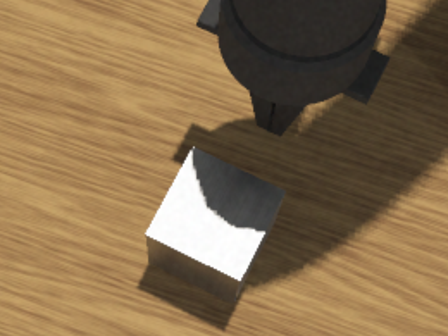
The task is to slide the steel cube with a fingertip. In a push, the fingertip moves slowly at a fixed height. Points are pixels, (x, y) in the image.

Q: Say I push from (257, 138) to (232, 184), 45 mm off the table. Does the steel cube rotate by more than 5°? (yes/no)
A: no

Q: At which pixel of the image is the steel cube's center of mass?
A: (213, 228)
